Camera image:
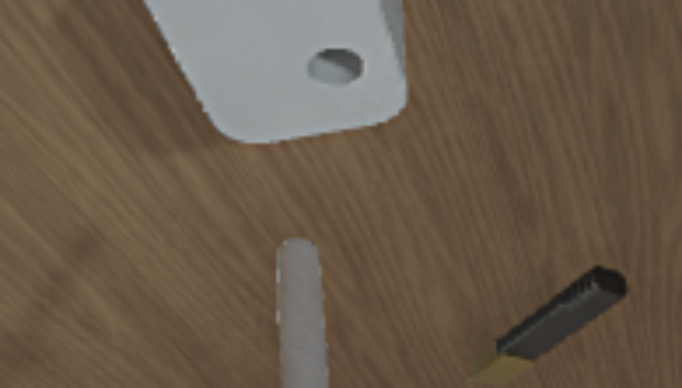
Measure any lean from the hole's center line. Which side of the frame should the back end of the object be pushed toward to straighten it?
Left

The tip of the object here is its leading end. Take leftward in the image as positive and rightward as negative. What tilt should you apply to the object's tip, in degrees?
-4°

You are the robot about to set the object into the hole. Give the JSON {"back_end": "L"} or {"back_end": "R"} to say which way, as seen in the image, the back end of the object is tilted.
{"back_end": "R"}

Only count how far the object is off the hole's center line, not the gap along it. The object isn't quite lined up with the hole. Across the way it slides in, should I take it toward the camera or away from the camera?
toward

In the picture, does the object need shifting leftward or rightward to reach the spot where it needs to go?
It needs shifting rightward.

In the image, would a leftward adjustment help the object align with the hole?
No
